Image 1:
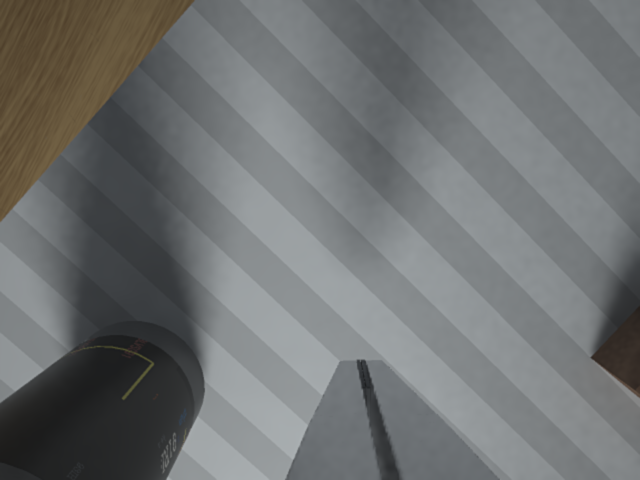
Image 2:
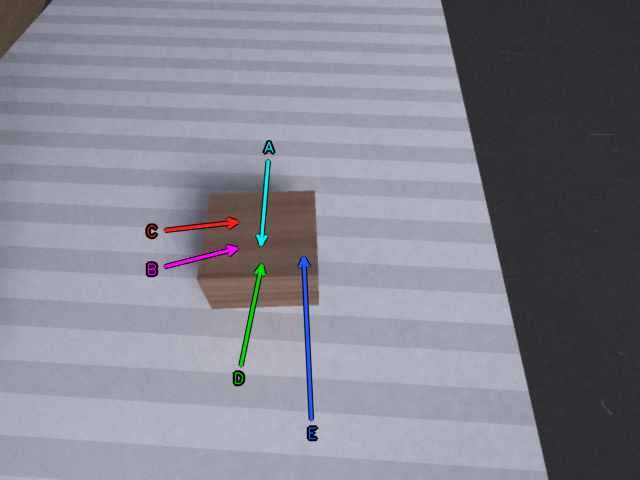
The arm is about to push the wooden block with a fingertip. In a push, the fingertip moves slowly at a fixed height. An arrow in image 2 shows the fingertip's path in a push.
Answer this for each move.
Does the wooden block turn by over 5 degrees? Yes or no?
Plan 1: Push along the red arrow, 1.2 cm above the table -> Yes
